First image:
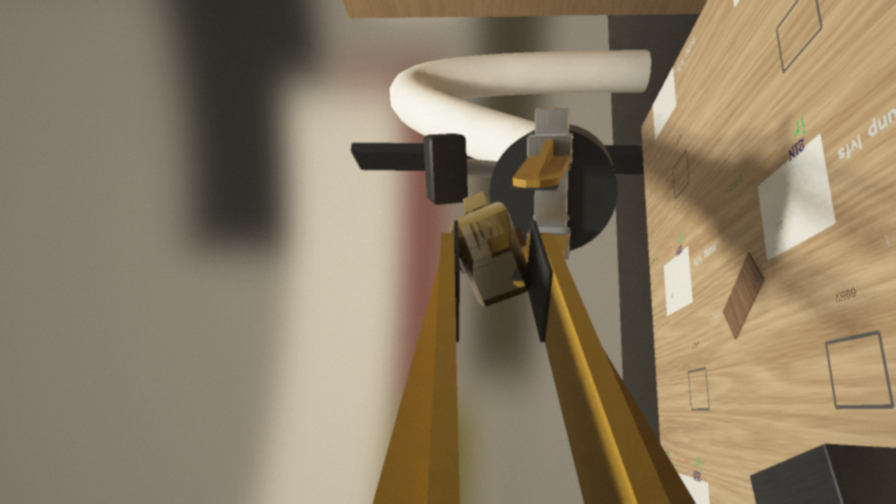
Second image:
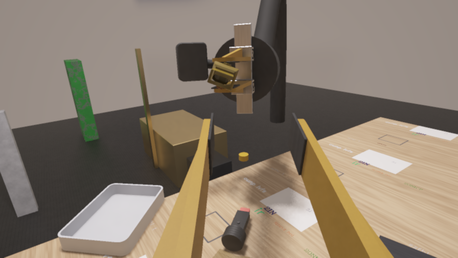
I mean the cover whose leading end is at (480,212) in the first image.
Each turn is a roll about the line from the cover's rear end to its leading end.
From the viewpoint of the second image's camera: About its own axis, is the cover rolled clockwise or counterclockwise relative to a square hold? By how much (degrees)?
22 deg clockwise
